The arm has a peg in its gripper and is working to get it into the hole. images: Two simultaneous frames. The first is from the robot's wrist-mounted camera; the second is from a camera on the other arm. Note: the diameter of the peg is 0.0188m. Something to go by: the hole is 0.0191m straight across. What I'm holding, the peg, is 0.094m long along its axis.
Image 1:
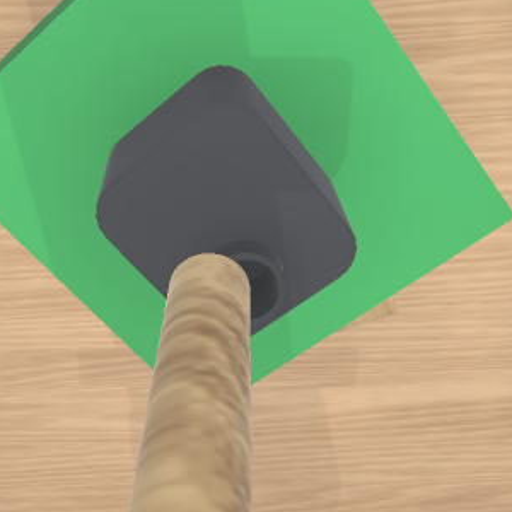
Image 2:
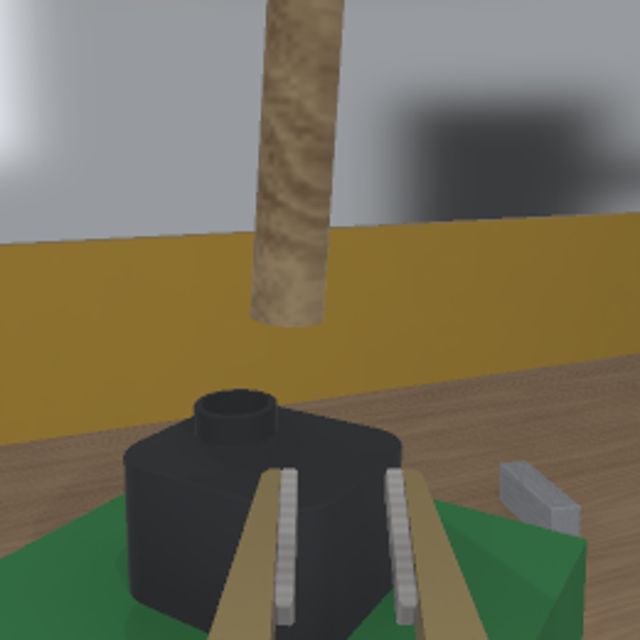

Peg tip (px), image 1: (209, 289)
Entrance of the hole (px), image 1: (244, 291)
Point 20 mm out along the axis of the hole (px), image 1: (249, 331)
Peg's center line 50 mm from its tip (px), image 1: (197, 424)
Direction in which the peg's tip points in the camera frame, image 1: [0.10, -0.50, 0.86]
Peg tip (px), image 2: (286, 317)
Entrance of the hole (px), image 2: (235, 402)
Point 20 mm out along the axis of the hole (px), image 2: (234, 331)
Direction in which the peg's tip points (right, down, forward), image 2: [-0.06, 0.99, 0.14]
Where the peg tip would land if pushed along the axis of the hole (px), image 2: (287, 417)
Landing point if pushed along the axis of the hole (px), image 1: (206, 239)
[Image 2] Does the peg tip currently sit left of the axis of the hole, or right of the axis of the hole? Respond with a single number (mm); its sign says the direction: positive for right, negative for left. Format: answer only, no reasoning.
+14
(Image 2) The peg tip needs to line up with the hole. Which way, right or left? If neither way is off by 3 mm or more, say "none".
Left
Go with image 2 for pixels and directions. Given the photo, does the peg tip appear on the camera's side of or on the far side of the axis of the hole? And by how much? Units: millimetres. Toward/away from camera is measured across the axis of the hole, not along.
Camera's side, 13 mm
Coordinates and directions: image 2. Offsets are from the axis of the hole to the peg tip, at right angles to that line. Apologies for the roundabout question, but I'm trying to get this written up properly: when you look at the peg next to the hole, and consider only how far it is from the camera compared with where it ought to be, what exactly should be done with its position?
Move it farther from the camera
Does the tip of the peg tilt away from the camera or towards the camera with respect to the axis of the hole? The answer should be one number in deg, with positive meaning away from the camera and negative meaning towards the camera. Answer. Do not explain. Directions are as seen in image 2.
+1
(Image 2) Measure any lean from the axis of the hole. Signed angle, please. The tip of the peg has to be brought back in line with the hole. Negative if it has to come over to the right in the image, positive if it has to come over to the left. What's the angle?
-4°
